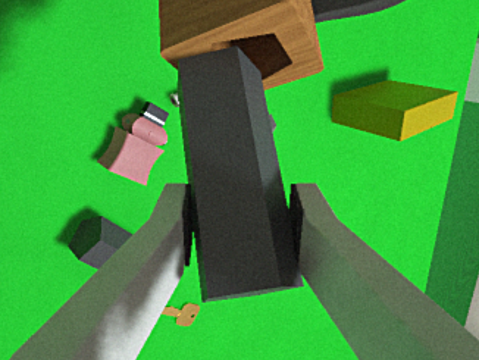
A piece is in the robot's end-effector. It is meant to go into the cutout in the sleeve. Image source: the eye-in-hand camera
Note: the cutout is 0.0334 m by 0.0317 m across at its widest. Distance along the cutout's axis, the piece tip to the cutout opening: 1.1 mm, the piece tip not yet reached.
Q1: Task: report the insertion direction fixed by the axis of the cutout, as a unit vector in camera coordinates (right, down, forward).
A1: [-0.09, -0.93, 0.34]

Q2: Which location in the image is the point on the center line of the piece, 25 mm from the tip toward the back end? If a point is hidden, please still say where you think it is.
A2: (225, 135)

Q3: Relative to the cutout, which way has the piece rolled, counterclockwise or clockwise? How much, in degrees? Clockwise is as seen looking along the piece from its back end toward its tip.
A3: 1.4 degrees counterclockwise

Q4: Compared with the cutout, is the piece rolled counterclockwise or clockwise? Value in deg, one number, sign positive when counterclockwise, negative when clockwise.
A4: 1.4

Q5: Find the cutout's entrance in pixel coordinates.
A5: (246, 62)

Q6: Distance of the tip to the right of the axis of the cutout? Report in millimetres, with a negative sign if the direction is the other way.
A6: -12

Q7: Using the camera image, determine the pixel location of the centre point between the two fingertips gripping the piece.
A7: (240, 210)

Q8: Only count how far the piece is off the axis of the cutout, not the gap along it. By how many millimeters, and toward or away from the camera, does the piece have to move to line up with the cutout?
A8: 4 mm toward the camera.

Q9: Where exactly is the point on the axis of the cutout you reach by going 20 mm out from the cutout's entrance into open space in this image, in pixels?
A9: (253, 111)

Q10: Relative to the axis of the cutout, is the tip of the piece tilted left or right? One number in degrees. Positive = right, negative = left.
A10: -3.2

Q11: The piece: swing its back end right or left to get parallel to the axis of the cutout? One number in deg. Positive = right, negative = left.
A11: -3.2

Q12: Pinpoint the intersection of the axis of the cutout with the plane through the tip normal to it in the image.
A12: (247, 64)

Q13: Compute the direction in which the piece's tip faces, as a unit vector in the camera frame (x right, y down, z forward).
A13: [-0.14, -0.93, 0.35]
